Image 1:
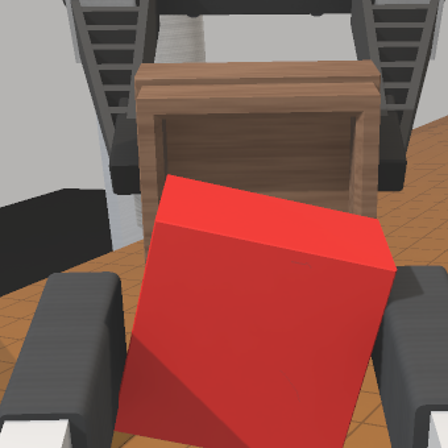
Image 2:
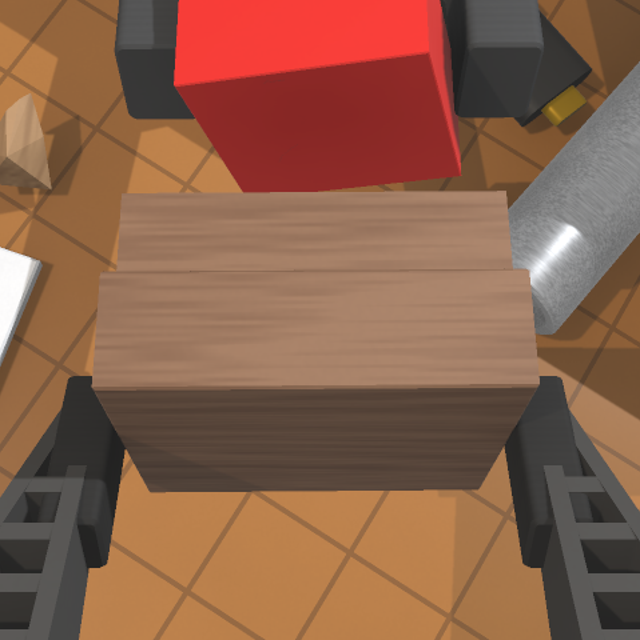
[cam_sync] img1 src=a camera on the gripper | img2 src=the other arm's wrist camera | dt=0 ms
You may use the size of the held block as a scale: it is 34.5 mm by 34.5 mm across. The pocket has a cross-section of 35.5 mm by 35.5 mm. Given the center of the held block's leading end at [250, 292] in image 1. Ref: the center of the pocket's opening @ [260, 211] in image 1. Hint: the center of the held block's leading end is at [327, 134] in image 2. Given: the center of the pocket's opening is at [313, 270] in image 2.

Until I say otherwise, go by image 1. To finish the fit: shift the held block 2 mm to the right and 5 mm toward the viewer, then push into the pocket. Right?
Not yet. Turn the held block 14° anticlockwise, as seen from its tail end. Then make that move, and push it straight in.

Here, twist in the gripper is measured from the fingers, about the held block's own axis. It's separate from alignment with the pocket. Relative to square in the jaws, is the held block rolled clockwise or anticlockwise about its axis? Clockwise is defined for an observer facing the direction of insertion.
clockwise
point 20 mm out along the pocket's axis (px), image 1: [262, 254]
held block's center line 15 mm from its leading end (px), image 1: [250, 336]
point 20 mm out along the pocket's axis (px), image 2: [312, 138]
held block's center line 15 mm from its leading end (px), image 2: [327, 47]
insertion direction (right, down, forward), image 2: [0.01, 0.91, -0.41]
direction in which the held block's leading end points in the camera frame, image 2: [0.00, 0.92, -0.40]
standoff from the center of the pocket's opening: 24 mm
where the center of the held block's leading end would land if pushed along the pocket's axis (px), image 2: [329, 285]
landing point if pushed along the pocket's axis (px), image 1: [248, 236]

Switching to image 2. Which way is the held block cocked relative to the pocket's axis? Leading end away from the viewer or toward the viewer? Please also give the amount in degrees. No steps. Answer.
0°
